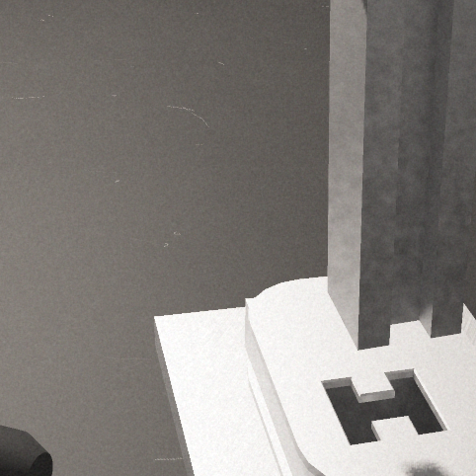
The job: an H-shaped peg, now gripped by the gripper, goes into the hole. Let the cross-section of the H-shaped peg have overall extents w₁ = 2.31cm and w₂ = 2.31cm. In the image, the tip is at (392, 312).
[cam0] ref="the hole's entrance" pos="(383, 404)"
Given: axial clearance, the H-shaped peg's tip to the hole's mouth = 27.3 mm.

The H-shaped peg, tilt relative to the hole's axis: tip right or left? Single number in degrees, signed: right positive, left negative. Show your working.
Tip at (392, 312)
50 mm back along its center line: (402, 99)
If it were straight, that would be at (413, 98)
The difference has a component of 10.8 px left
At about 5.11 px/mm, that's 10.8 / 5.11 = 2.1 mm
Its top leans asin(2.1 / 50) = 2° that way, so its tip points right
Answer: 2
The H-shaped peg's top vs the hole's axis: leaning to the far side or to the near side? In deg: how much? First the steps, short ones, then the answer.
If it were straight, the H-shaped peg would be seen about 57° from end-on
It's seen about 56° from end-on
Its top leans 57 - 56 = 1° to the near side, so its tip points to the far side
Answer: near side, 1°
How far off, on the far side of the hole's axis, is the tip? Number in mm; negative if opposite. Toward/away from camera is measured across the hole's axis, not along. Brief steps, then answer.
Tip at (392, 312), hole at (383, 404)
Gap along the axis ≈ 27.3 mm
Pushed straight in, it lands at (382, 411)
Its miss has a component of 6.4 px to the near side
Scale that way ≈ 2.67 px/mm
Offset = 6.4 / 2.67 = 2.4 mm
Answer: -2.4
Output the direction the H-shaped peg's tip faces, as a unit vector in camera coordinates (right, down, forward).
[-0.03, 0.86, 0.50]
